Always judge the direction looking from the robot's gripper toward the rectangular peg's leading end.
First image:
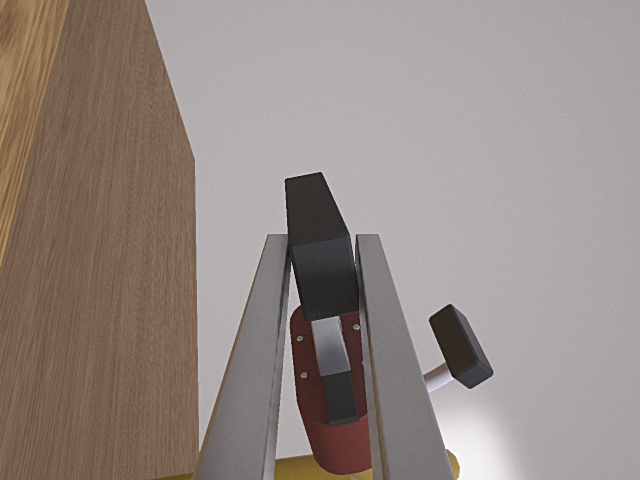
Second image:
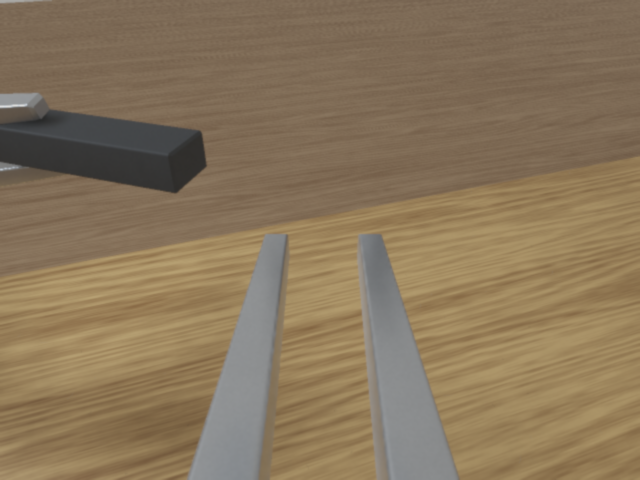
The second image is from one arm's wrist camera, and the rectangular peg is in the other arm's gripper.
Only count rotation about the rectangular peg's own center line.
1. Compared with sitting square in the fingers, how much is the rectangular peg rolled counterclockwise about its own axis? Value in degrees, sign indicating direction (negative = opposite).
+9.9
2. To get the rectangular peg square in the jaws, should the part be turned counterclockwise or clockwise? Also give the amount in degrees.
9.9 deg clockwise
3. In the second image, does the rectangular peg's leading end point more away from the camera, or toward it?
toward
